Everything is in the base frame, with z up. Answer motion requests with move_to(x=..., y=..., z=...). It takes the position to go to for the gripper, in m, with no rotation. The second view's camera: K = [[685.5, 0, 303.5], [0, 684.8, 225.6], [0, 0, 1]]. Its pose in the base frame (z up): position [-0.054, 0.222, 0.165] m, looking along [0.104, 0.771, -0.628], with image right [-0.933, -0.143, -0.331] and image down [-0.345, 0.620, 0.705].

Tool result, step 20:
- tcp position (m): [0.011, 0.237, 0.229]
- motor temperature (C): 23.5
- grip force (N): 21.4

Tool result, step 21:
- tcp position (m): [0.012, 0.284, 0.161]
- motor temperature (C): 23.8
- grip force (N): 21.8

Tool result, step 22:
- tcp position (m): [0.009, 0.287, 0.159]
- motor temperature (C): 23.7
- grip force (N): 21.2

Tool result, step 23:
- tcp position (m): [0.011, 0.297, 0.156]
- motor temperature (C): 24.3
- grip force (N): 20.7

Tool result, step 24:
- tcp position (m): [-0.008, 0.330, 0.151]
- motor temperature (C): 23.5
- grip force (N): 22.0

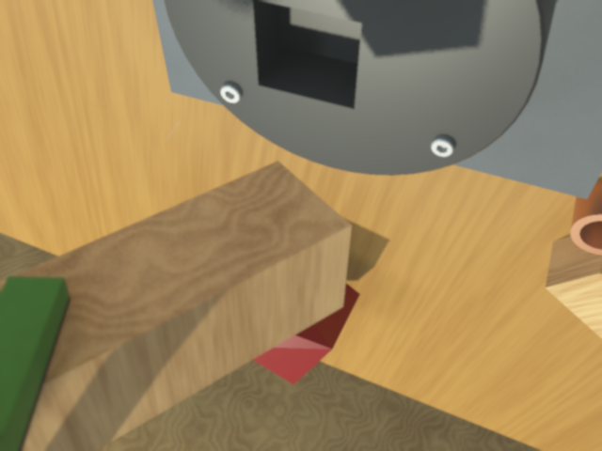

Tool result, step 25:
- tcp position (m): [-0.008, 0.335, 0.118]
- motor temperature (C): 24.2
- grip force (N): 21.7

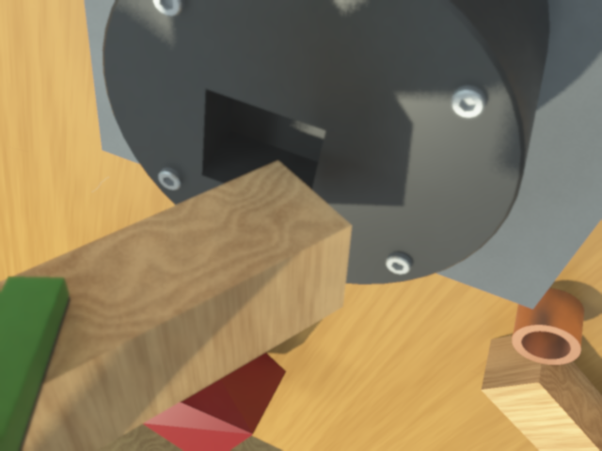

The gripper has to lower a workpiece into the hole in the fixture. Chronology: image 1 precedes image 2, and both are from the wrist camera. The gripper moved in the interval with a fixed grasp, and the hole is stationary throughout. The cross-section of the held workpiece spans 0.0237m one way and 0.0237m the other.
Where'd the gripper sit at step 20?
[0.011, 0.237, 0.229]

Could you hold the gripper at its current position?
move_to(x=-0.008, y=0.335, z=0.118)
